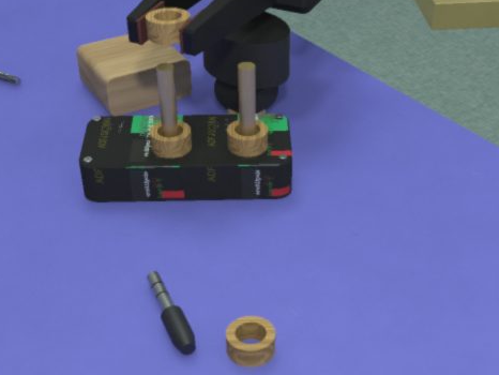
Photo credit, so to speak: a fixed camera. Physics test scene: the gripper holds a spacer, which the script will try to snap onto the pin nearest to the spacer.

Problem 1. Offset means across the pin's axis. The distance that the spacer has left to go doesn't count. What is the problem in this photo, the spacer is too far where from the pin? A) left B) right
B
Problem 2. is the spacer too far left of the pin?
no
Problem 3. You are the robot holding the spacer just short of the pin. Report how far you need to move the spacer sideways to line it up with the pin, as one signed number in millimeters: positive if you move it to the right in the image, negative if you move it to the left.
-3.5 mm
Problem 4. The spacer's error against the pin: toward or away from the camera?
Away
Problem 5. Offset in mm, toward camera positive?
-6.1 mm
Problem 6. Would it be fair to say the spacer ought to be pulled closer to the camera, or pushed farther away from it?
pulled
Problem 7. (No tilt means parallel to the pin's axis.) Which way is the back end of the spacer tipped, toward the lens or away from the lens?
Away from the lens
